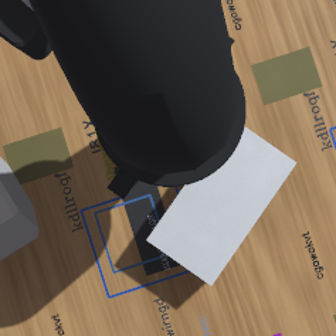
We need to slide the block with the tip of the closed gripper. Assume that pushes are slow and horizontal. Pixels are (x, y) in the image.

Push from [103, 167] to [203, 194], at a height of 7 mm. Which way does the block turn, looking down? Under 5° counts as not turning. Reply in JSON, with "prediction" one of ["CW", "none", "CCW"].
{"prediction": "none"}
